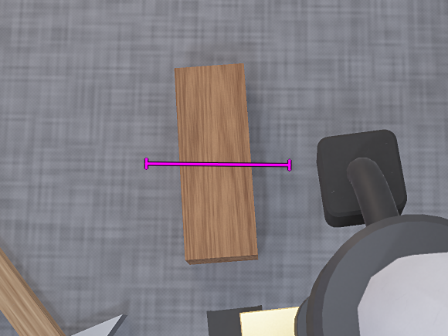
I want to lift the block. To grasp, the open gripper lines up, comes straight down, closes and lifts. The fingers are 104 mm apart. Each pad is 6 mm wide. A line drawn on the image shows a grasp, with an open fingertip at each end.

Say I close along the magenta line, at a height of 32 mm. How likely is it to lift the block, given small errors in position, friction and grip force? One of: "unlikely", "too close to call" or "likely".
likely
